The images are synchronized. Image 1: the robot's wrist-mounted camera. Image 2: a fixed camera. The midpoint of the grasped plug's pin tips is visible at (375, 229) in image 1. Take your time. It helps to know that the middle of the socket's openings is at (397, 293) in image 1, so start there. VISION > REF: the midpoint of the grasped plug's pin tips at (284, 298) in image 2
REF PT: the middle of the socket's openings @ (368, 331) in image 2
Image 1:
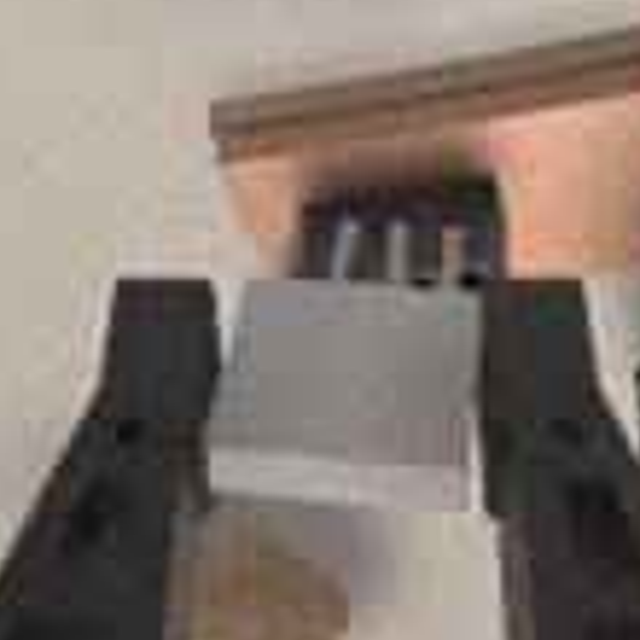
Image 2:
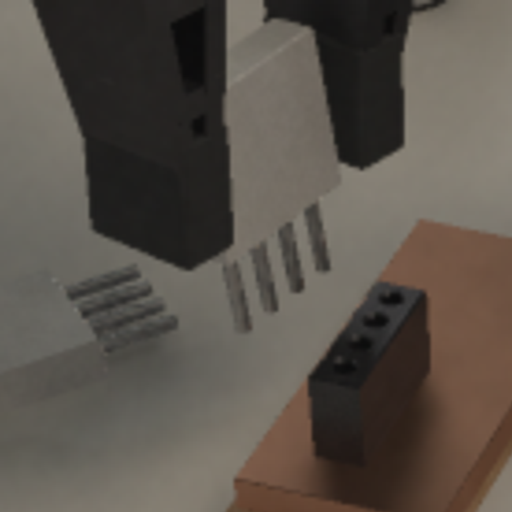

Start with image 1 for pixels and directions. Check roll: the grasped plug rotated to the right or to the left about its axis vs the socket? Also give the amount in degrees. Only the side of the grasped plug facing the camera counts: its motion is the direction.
16° right

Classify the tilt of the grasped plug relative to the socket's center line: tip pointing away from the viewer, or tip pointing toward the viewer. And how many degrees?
6° away

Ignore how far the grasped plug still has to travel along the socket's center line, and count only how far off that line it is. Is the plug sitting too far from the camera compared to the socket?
No

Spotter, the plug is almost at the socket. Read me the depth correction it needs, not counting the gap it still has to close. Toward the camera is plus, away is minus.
-11.2 mm

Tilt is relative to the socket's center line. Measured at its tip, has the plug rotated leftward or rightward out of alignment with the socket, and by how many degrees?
Rightward, 2°

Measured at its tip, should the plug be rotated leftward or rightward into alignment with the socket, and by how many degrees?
Leftward, 2°

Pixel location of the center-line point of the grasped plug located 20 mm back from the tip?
(353, 373)

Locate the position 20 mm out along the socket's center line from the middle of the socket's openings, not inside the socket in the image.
(386, 448)

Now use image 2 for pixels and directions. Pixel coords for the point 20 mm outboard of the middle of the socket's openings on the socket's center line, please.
(358, 191)

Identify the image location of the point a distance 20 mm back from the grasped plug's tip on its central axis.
(254, 156)

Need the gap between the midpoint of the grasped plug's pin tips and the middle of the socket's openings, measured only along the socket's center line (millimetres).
1.5

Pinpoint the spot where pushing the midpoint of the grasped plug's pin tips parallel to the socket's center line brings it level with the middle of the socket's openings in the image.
(285, 308)

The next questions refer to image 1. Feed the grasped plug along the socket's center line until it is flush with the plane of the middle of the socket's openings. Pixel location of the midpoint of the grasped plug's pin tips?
(376, 217)

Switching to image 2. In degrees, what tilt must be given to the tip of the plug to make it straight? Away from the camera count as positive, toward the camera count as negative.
+3°

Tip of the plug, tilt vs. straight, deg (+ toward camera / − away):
3°
